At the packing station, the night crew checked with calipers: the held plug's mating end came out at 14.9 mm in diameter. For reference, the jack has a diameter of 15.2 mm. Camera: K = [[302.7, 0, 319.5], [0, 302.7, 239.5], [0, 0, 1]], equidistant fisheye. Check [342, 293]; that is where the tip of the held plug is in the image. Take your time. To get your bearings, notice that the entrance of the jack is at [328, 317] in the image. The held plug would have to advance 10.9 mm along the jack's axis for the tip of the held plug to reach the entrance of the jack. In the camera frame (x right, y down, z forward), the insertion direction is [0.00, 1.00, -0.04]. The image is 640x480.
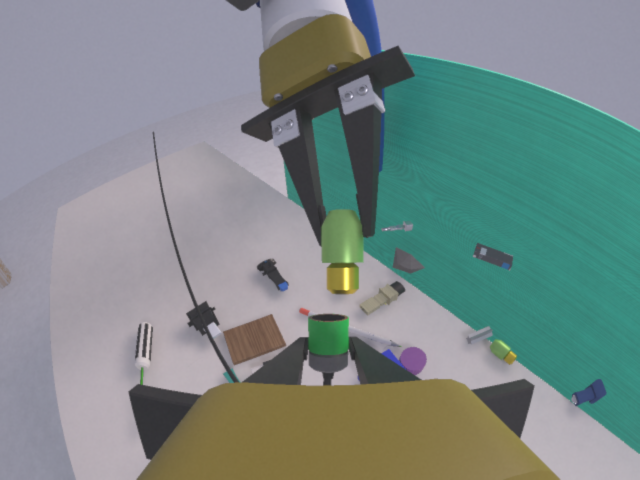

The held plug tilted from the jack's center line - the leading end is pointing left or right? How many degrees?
1 degree right
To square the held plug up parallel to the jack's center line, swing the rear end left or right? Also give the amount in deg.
1 degree right
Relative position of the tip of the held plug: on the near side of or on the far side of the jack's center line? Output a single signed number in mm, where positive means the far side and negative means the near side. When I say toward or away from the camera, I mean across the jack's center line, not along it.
+2.1
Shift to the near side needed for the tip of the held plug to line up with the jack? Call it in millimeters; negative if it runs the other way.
+2.1
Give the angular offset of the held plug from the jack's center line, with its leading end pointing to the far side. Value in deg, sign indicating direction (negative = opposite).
-2
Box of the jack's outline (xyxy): [311, 314, 345, 321]
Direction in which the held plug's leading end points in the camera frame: [0.01, 1.00, -0.08]
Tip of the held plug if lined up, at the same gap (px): [328, 293]
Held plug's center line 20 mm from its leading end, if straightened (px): [343, 249]
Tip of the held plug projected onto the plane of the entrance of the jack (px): [342, 316]
